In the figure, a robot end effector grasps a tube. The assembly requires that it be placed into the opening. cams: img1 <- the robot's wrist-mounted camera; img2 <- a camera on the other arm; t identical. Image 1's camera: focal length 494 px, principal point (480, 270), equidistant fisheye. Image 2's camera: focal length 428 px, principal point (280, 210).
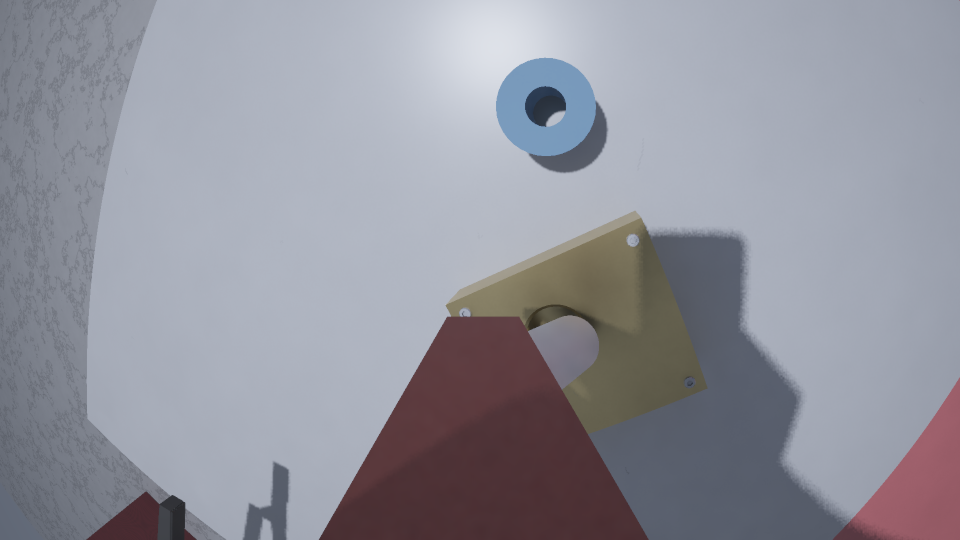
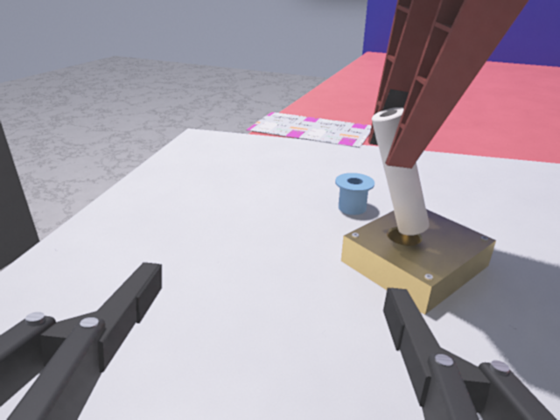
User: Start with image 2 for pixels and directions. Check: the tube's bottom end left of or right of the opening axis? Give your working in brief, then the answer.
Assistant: Tip at (413, 226), opening at (404, 235)
Gap along the axis ≈ 6.4 mm
Pushed straight in, it lands at (412, 235)
Its miss has a component of 7.6 px right
Scale that way ≈ 1.6 px/mm
Offset = 7.6 / 1.6 = 4.7 mm
=> right
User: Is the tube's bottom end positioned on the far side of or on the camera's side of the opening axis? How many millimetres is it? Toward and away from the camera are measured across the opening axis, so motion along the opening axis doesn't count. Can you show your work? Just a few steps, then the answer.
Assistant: Image 2: tip at (413, 226), opening at (404, 235)
Image 1: tip at (571, 344), opening at (555, 336)
Let g be the gap along the axis, d the offset away from image 2's camera, and s the offset to the right in image 2
s ≈ 4.7 mm
In image 2 it looks 6.9 mm out along the axis: 0.85 g + 0.53 d - 0.01 s = 6.9
In image 1 it looks 1.9 mm out along the axis: 0.36 g - 0.84 d + 0.4 s = 1.9
Solving: g = 6.5 mm, d = 2.7 mm
=> far side, 2.7 mm
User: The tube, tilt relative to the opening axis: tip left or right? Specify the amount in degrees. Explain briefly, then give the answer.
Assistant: Tip at (413, 226)
50 mm back along its center line: (398, 156)
If it were straight, that would be at (427, 154)
The difference has a component of 28.8 px left
At about 1.75 px/mm, that's 28.8 / 1.75 = 16.5 mm
Its tail end leans asin(16.5 / 50) = 19° that way, so its tip points right
=> right, 19°
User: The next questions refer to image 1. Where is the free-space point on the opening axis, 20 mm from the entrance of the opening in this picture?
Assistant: (551, 359)
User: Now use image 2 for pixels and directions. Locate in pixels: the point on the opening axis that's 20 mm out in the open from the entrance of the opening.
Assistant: (409, 209)
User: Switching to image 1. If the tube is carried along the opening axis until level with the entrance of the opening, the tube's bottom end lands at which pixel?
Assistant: (571, 337)
